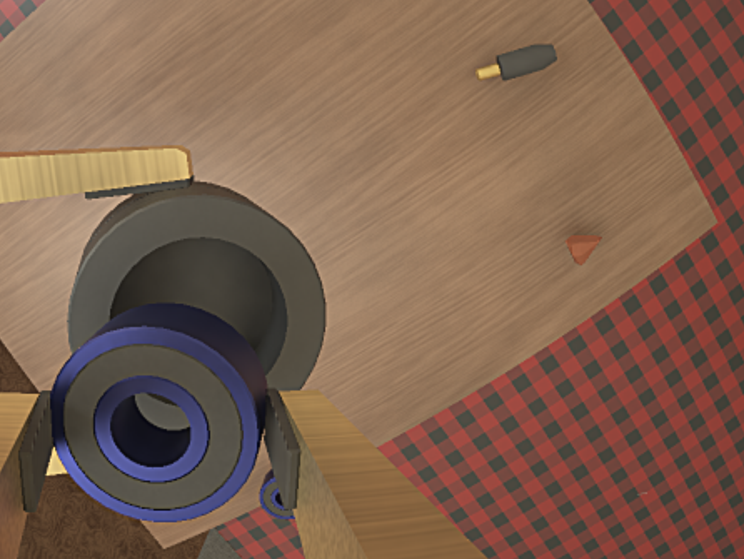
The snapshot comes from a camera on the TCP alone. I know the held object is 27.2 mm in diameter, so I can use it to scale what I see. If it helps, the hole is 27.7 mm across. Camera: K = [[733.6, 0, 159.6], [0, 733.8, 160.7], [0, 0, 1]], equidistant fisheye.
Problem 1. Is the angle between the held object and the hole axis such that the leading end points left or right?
right

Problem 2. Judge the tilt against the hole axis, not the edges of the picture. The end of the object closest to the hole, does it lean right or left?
It leans right.

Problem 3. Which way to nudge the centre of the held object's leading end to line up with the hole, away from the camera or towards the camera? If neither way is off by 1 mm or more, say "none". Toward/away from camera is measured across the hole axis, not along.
towards

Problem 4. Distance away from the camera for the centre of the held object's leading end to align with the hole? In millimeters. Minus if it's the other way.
-5.1
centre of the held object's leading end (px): (170, 396)
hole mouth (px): (199, 325)
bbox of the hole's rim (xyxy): [108, 237, 287, 408]
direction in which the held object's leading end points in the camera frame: [0.22, -0.06, 0.97]
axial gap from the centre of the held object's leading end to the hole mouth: 12.6 mm
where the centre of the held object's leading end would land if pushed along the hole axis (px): (165, 366)
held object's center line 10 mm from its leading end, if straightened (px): (175, 425)
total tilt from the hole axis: 16°
